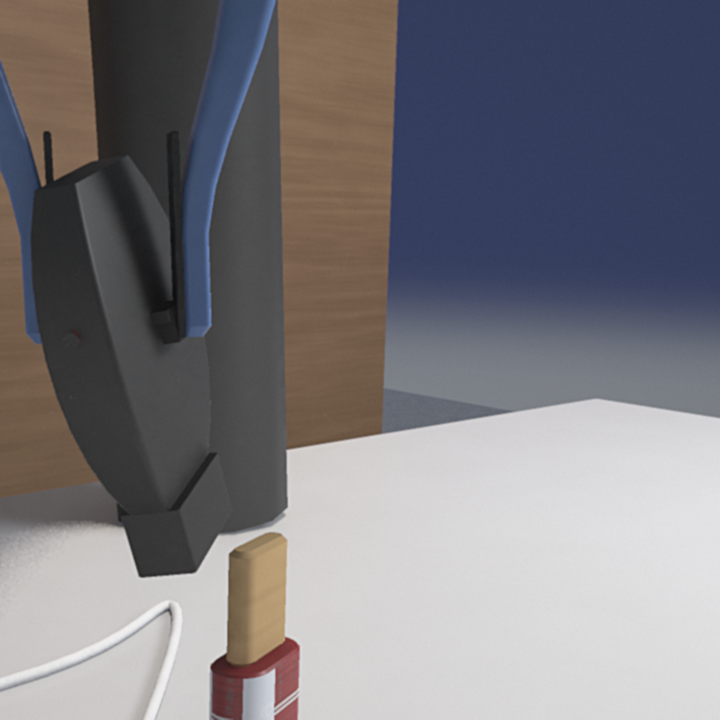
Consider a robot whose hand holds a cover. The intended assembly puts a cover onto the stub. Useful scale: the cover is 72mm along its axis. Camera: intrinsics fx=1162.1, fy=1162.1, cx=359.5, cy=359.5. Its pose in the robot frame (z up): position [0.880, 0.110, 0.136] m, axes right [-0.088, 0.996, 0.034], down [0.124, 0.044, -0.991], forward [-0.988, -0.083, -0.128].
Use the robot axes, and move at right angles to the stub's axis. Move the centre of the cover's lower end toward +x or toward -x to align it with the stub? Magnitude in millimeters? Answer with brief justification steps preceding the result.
Move to the right ≈ 14.1 mm, along [-0.20, 0.98, 0.00]
Move further from the camera ≈ 22.5 mm, along [-0.98, -0.20, 0.00]
x: 14.1 × -0.2 + 22.5 × -0.98 = -24.9 mm
So: -x, 24.9 mm
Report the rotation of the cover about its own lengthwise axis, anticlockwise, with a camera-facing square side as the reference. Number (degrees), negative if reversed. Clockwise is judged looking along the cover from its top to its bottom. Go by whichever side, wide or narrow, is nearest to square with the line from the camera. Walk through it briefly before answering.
Across its bottom, its midline runs from (159, 546) to (216, 540)
Square to the camera, that would run from (157, 552) to (217, 534)
So it's rolled about 26° clockwise
So: -26
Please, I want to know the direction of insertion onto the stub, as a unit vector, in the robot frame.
[0.00, 0.00, -1.00]
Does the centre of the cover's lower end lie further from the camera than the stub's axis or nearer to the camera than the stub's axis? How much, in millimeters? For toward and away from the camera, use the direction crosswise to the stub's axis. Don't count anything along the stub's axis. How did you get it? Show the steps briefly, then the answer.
Bottom at (187, 543), stub at (258, 541)
Gap along the axis ≈ 6.2 mm
Pushed straight on, it lands at (187, 575)
Its miss has a component of 33.6 px nearer to the camera
Scale that way ≈ 1.49 px/mm
Offset = 33.6 / 1.49 = 22.6 mm
So: nearer, 22.6 mm
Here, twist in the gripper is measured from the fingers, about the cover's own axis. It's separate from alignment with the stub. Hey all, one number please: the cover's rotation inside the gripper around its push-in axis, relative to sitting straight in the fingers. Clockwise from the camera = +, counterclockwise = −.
25°
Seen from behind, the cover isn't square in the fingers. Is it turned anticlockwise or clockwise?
clockwise
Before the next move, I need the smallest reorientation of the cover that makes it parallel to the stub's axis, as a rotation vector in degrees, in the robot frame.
[-12, -13, 0]
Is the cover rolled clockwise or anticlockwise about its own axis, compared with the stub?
anticlockwise
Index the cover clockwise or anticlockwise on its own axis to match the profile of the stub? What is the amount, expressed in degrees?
clockwise, 13°
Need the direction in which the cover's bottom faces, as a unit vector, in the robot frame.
[-0.22, 0.21, -0.95]
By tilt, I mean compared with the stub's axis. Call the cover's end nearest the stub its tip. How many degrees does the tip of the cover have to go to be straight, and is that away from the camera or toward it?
10°, toward the camera
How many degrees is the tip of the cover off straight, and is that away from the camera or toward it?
10°, away from the camera
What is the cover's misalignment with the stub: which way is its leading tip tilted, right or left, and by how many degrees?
Right, 15 degrees
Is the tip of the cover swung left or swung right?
It's swung right.
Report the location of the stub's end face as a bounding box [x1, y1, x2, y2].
[235, 532, 281, 551]
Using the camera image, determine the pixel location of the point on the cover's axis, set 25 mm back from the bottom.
(154, 423)
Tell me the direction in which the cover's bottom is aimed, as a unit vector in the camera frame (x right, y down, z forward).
[0.20, 0.93, 0.32]
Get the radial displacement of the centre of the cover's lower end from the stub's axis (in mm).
26.6 mm
